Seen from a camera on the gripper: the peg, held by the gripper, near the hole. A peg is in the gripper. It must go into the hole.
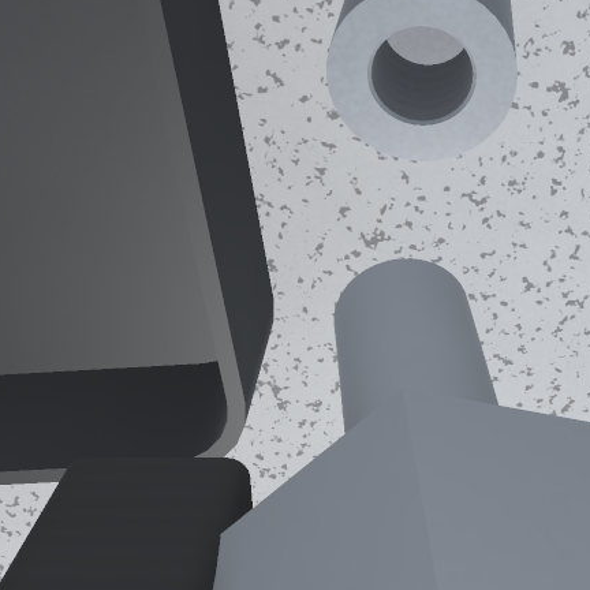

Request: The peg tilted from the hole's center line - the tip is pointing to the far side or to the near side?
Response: Far side

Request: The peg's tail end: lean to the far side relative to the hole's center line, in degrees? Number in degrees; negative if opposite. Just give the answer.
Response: -2

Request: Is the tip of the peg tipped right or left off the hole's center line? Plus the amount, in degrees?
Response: 9° left

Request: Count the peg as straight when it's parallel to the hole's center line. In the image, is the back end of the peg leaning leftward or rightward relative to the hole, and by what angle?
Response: Rightward, 9°

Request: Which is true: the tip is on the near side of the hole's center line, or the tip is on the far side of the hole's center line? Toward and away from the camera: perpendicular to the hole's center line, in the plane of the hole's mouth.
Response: Far side

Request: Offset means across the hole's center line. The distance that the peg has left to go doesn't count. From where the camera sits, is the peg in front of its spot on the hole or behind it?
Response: behind
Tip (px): (402, 316)
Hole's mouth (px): (421, 75)
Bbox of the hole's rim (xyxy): [371, 27, 472, 122]
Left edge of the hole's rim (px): (371, 70)
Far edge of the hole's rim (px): (417, 121)
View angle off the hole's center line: 23°
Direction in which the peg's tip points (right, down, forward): [-0.16, -0.46, 0.87]
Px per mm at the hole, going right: 10.1
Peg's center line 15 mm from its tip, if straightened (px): (387, 464)
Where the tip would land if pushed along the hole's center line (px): (422, 104)
